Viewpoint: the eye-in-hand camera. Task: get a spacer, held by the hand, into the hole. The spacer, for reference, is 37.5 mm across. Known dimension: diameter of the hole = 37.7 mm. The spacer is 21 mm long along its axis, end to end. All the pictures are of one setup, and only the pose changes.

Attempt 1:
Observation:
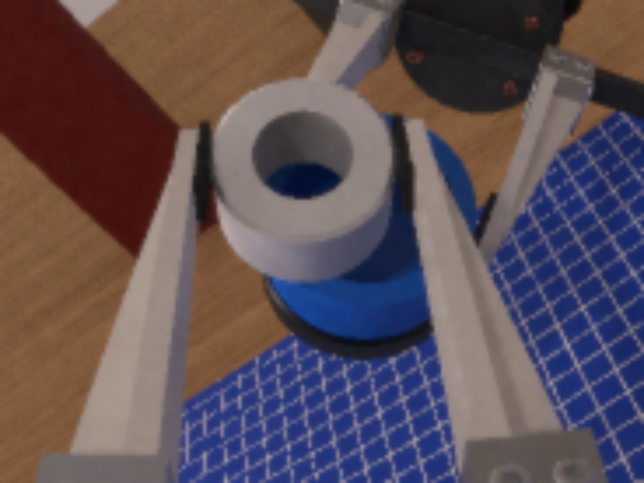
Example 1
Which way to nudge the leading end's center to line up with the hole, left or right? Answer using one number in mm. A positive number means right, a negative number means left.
13.9
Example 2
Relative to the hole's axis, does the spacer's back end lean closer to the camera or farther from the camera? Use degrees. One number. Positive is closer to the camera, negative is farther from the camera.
0.9
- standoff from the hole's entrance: 0.5 mm

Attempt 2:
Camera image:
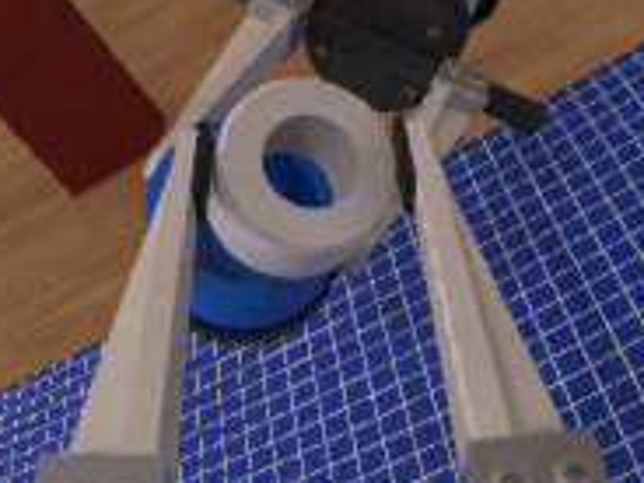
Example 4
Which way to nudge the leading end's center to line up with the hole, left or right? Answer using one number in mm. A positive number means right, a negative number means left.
-9.6
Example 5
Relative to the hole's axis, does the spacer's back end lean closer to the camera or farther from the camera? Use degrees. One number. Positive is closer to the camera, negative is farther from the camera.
4.4
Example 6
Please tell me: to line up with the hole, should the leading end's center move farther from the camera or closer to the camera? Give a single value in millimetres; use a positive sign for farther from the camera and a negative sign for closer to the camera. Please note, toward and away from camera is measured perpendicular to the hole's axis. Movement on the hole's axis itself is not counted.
3.1
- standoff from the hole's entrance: 16.8 mm

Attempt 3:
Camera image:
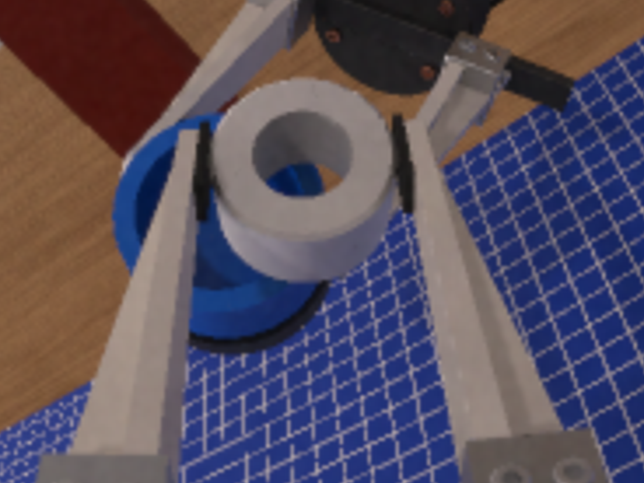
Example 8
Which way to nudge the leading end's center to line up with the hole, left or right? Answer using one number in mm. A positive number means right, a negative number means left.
-18.7
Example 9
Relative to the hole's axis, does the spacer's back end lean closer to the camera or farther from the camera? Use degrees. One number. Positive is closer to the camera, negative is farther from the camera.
-4.1
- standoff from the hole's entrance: 1.6 mm

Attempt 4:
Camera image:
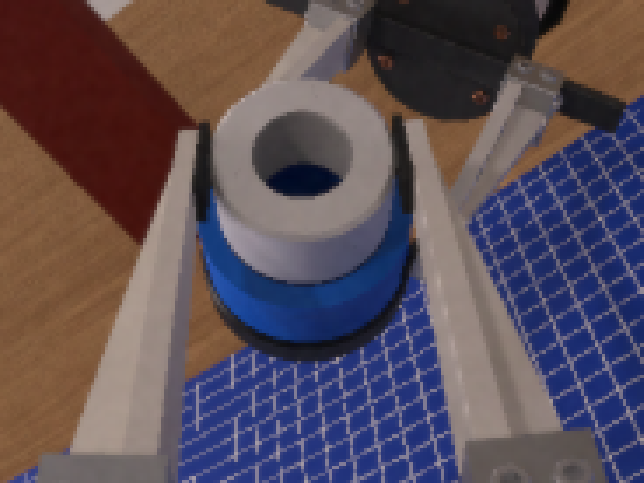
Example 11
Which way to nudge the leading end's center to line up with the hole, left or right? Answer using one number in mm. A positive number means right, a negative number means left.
0.0
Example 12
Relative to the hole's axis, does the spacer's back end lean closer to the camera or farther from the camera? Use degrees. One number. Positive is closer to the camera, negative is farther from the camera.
0.0
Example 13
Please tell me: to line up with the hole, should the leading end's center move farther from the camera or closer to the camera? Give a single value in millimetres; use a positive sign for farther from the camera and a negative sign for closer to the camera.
0.0
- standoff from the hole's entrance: 1.9 mm

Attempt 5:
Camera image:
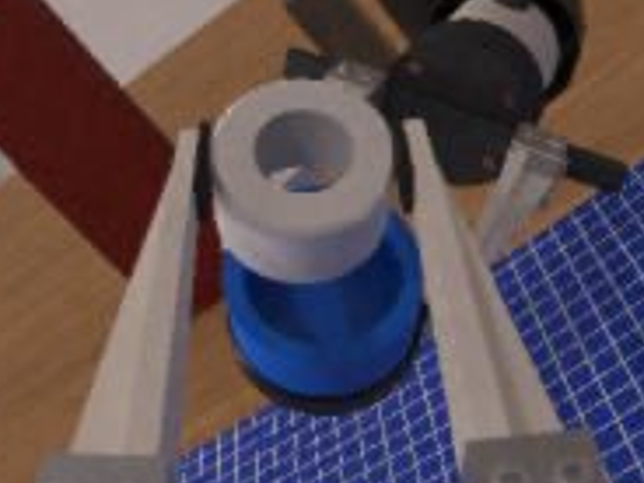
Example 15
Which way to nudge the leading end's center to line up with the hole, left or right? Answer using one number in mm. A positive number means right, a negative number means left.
3.7
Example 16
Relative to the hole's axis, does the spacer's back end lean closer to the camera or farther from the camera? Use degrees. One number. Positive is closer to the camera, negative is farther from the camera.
0.3
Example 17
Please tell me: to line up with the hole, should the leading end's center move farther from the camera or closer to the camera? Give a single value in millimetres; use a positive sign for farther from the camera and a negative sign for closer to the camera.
-4.3
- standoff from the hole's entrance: 22.9 mm

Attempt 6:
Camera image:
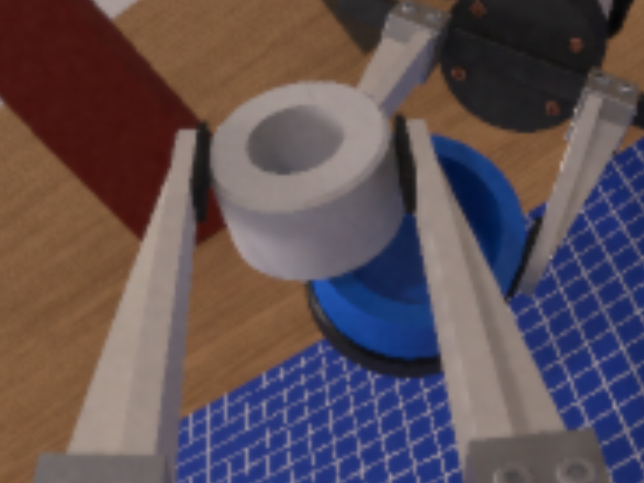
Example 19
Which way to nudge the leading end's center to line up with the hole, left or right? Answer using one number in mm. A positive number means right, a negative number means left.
21.8
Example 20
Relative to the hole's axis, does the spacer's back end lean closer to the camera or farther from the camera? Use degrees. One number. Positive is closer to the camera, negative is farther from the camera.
-15.7
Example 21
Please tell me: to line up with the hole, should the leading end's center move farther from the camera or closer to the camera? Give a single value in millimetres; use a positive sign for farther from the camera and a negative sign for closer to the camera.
2.4
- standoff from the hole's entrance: 6.7 mm

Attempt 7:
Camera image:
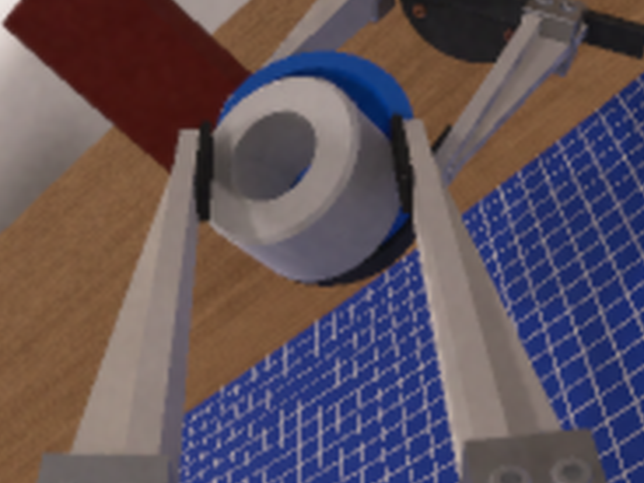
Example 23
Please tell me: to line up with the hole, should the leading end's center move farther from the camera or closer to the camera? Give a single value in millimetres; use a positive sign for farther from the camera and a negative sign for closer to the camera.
21.2
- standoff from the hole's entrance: 6.6 mm
